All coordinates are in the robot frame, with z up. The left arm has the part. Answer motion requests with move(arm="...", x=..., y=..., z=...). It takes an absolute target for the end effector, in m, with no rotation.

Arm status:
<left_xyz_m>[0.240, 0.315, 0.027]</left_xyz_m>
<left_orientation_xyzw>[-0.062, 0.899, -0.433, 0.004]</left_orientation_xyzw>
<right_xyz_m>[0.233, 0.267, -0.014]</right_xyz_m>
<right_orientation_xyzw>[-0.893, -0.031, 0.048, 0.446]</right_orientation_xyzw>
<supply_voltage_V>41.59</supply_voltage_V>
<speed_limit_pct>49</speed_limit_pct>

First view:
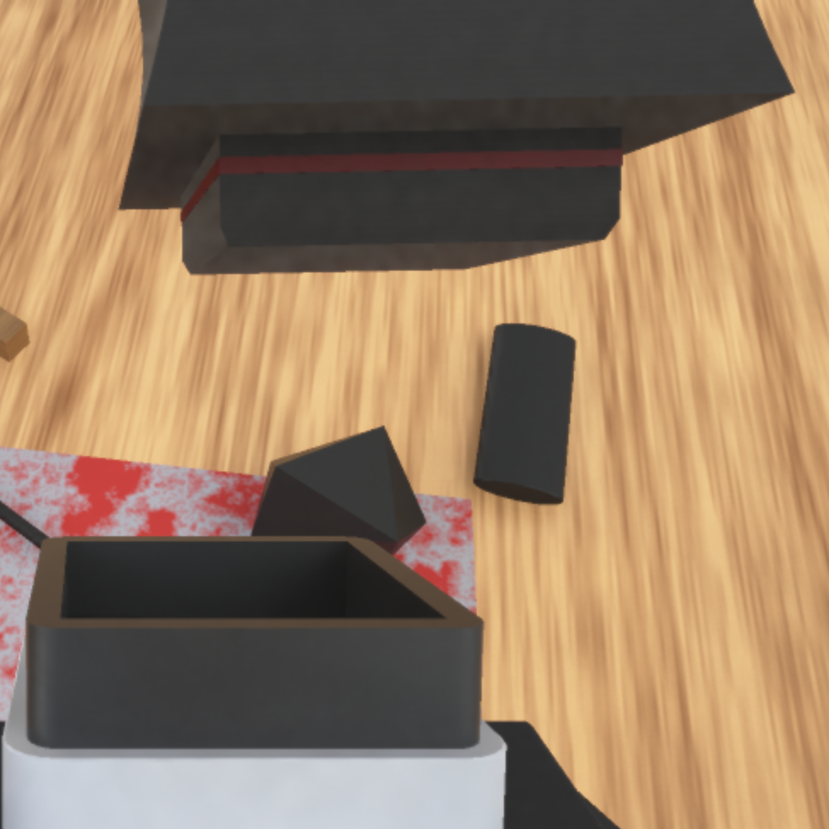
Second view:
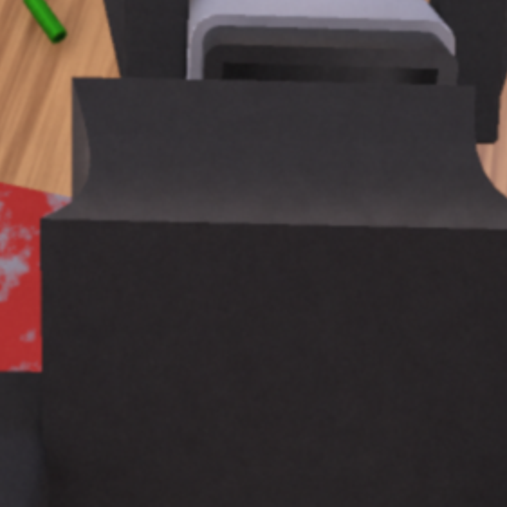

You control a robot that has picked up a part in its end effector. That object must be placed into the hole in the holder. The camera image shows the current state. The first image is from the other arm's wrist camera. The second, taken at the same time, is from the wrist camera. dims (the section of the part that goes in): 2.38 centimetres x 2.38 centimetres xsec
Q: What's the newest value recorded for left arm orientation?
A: [-0.062, 0.899, -0.433, 0.004]
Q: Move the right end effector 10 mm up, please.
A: move(arm="right", x=0.233, y=0.267, z=-0.004)
